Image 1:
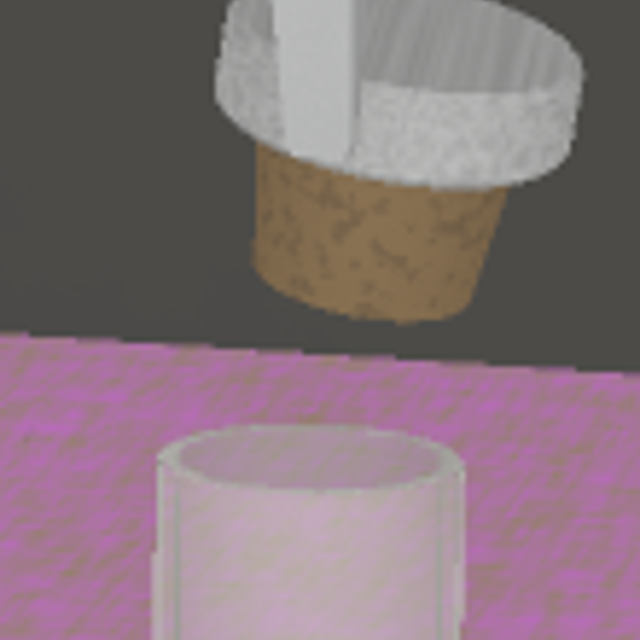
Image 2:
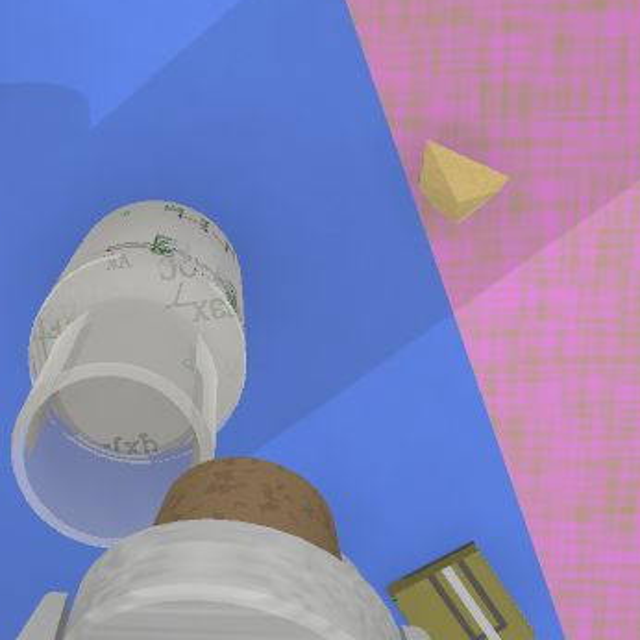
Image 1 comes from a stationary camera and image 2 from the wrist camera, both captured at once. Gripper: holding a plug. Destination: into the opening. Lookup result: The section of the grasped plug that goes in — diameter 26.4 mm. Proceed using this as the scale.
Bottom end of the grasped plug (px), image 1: [362, 278]
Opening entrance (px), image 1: [310, 458]
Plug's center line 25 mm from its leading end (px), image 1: [402, 54]
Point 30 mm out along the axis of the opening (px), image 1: [315, 168]
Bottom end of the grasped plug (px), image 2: [247, 526]
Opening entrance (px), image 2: [111, 459]
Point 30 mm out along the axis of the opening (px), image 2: [76, 596]
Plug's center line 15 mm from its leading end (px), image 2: [235, 623]
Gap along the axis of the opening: 14.6 mm
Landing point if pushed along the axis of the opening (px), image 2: [244, 466]
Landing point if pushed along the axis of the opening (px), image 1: [359, 416]
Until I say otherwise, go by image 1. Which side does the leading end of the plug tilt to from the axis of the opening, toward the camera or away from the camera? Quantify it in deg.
Away, 9°
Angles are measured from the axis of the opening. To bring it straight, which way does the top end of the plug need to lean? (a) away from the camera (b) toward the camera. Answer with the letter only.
a
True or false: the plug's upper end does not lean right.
false
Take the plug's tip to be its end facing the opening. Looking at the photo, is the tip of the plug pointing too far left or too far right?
It's pointing too far left.
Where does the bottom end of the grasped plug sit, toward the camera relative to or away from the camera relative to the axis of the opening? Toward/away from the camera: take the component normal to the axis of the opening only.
Away
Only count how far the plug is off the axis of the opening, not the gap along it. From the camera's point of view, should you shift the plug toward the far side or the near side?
The near side
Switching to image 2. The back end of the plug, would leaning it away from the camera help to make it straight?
No
